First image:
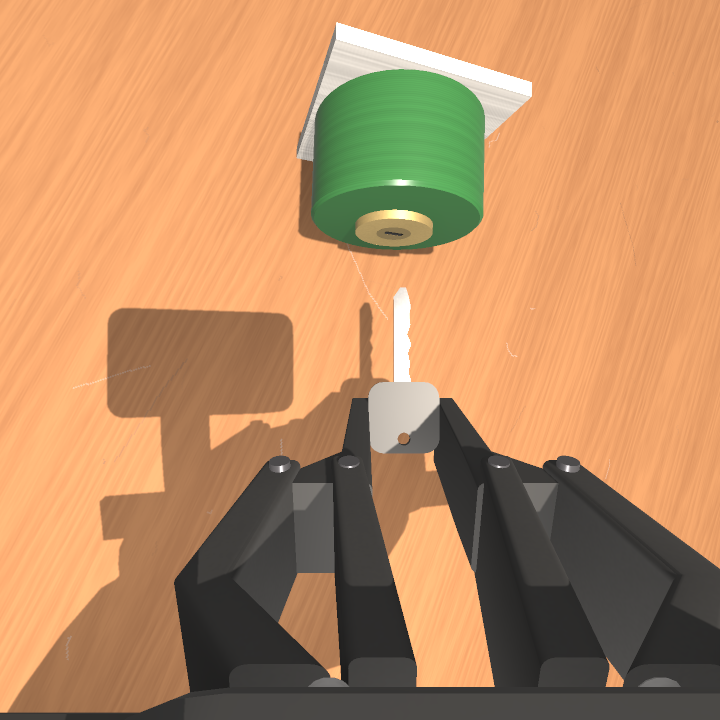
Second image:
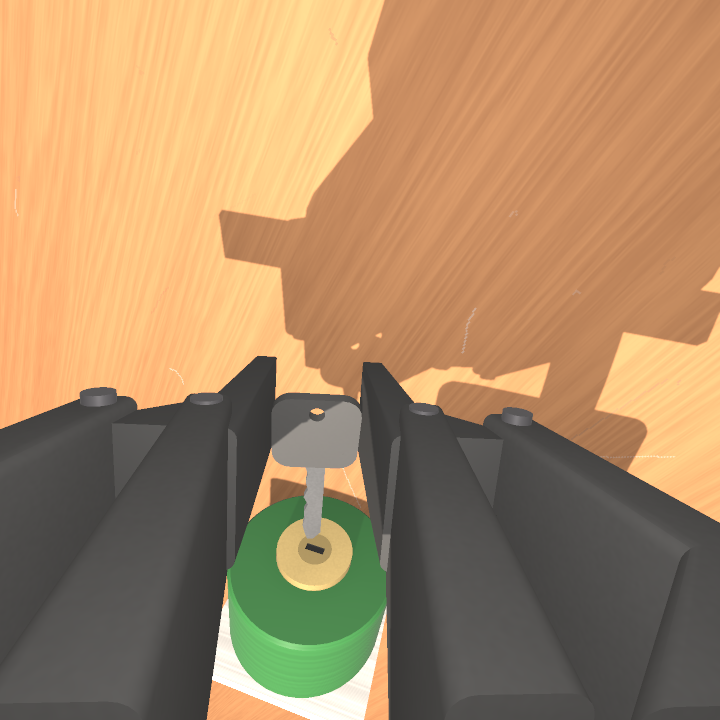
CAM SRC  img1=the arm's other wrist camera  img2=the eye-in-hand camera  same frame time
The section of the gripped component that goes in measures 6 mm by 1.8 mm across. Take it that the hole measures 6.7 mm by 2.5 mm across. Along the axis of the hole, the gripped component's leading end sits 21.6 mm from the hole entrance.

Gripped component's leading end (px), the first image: (402, 288)
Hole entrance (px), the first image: (393, 233)
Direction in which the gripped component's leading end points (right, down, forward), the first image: [0.00, -1.00, 0.05]
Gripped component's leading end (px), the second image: (310, 535)
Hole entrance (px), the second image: (315, 548)
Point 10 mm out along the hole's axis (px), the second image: (317, 530)
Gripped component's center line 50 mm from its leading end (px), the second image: (317, 405)
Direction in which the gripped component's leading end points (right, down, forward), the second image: [-0.10, 0.86, 0.50]
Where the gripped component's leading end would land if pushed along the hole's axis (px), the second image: (305, 577)
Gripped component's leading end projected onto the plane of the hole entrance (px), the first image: (404, 222)
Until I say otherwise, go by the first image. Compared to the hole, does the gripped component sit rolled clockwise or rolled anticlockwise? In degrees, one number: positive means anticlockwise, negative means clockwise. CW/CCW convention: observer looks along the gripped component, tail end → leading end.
18
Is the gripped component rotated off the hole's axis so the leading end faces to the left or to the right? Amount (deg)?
Left, 2°
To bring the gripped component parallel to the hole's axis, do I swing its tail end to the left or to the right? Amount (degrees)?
Left, 2°
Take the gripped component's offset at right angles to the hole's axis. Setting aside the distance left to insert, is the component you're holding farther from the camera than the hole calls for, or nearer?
Nearer
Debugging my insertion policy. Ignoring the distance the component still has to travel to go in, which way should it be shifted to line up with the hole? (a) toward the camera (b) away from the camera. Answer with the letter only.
b
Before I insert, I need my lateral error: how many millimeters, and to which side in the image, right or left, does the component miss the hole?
3.6 mm, right
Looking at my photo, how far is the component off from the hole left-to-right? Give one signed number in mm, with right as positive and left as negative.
+3.6 mm
